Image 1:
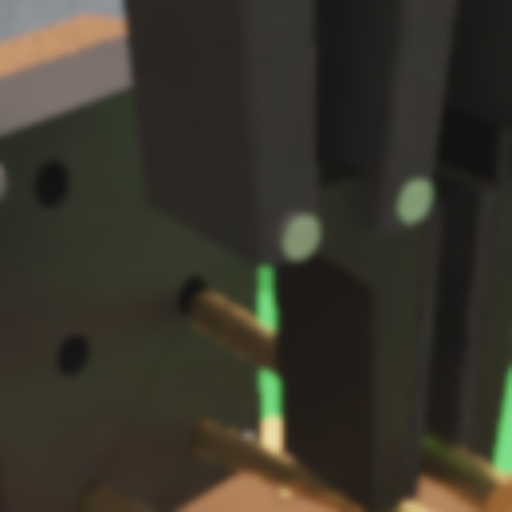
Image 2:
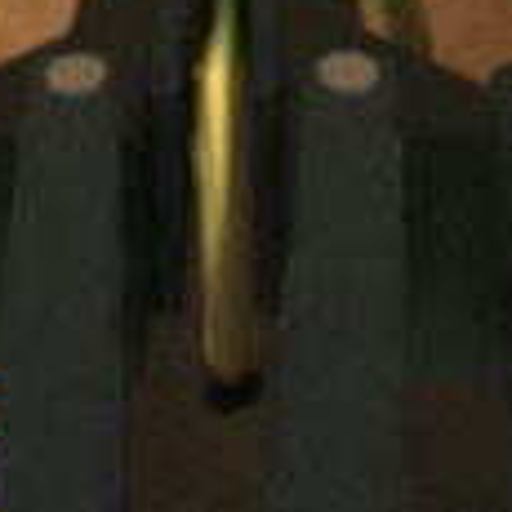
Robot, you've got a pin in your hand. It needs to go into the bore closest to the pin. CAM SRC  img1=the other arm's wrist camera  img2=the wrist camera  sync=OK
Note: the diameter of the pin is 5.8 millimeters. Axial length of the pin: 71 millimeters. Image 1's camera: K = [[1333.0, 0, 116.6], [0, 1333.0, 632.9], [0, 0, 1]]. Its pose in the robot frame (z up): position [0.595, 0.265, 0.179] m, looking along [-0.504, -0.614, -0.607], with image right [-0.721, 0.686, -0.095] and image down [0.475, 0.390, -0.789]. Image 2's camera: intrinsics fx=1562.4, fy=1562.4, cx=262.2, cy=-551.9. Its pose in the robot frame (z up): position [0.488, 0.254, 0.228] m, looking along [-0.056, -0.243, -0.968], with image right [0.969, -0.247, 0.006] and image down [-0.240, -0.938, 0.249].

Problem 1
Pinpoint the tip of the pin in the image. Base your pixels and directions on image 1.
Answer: [194, 303]

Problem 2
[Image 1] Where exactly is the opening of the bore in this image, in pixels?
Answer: [192, 295]

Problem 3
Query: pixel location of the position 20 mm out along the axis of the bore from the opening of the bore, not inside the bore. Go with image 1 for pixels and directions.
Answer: [287, 326]

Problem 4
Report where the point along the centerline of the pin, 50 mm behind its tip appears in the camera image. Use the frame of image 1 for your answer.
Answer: [393, 431]

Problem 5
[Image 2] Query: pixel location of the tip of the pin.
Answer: [232, 375]

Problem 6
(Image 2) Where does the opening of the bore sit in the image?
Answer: [232, 387]

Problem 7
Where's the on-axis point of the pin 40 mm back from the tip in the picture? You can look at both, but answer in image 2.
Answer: [226, 43]

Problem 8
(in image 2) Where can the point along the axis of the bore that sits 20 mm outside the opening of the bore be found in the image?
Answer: [184, 235]

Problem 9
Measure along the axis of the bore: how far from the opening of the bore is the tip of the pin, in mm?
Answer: 0.4 mm

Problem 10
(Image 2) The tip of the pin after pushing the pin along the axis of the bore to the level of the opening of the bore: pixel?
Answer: [233, 378]

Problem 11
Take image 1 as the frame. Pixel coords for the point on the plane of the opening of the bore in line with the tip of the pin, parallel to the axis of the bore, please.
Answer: [192, 302]

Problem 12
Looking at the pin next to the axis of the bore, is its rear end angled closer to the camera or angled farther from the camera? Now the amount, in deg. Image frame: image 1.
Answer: Closer, 11°

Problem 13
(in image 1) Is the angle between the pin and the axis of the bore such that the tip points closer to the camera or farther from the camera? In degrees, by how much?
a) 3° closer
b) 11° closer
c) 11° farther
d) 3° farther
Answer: c

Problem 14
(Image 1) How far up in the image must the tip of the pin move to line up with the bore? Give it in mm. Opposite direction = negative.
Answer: +1.0

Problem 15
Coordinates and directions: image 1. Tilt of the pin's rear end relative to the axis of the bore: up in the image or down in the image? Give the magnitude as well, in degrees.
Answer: Down, 9°

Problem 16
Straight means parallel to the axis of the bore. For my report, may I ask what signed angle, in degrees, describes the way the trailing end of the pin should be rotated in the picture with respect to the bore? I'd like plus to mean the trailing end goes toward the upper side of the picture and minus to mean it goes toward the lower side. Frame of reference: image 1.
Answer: +9°

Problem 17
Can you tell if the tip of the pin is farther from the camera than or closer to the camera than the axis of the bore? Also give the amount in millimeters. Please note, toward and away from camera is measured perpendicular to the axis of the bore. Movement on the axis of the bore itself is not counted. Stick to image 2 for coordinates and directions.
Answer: Farther, 1.1 mm
